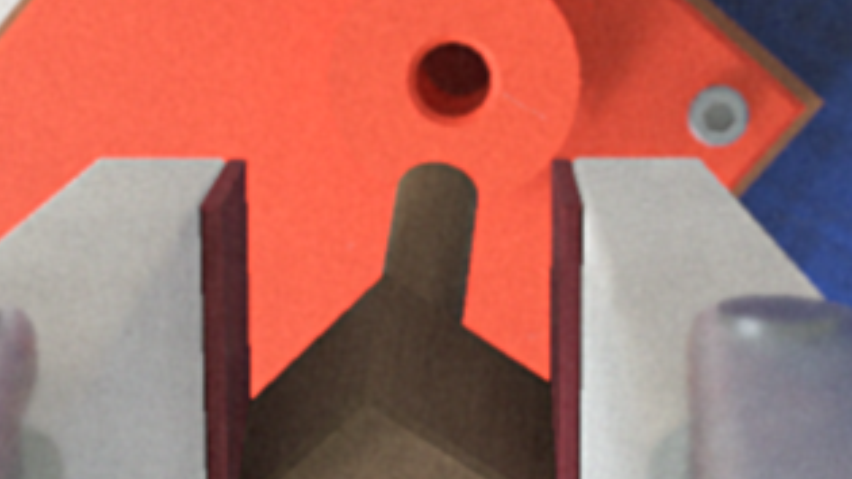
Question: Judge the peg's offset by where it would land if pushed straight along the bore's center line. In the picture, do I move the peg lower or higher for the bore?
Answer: Move it higher in the picture.

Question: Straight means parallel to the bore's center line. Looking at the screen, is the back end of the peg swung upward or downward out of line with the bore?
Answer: downward

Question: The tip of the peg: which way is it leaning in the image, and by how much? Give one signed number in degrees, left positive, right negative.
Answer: -3°

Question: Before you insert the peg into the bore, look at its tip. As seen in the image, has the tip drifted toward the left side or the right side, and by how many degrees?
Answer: The right side, 3 degrees
